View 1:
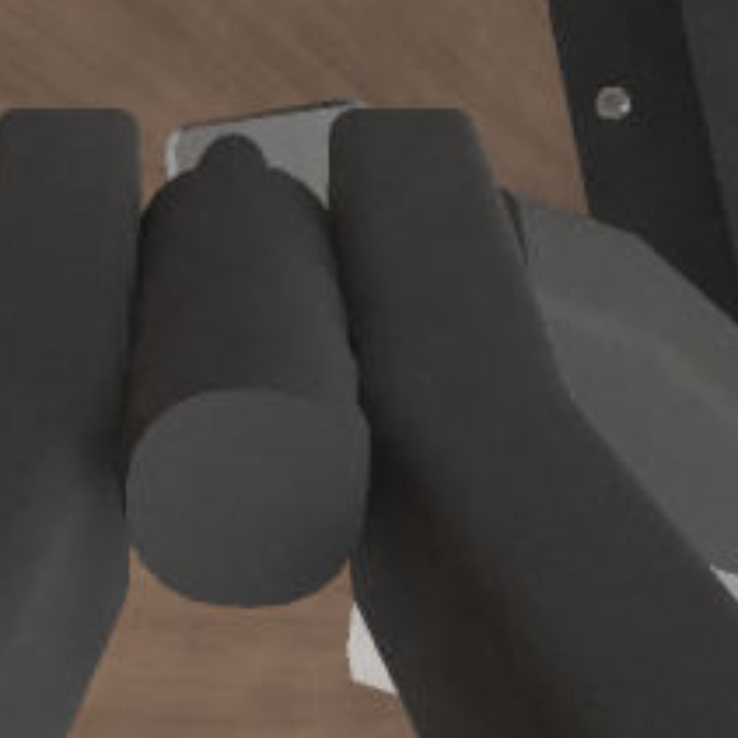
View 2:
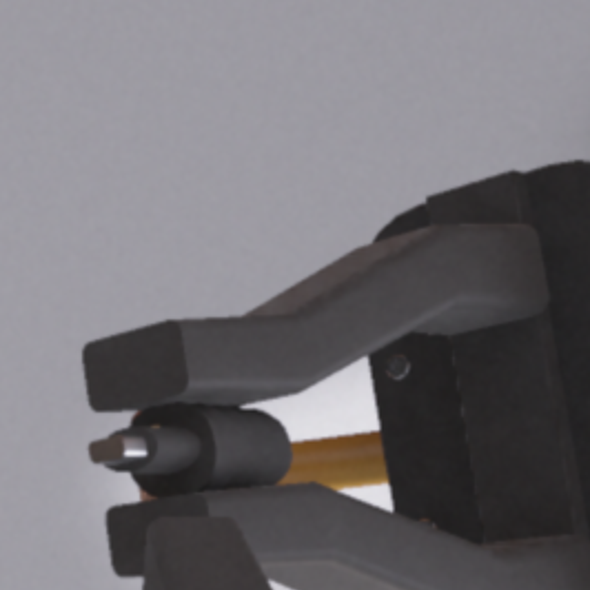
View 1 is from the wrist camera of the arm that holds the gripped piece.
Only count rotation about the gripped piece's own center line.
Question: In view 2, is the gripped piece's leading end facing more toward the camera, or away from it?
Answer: toward
